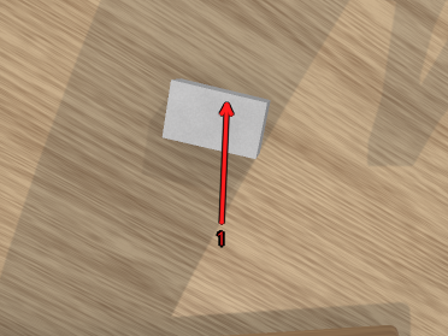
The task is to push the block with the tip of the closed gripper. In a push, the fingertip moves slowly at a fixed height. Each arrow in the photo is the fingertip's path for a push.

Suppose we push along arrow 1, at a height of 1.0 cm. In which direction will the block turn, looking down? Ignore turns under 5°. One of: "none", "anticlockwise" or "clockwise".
anticlockwise
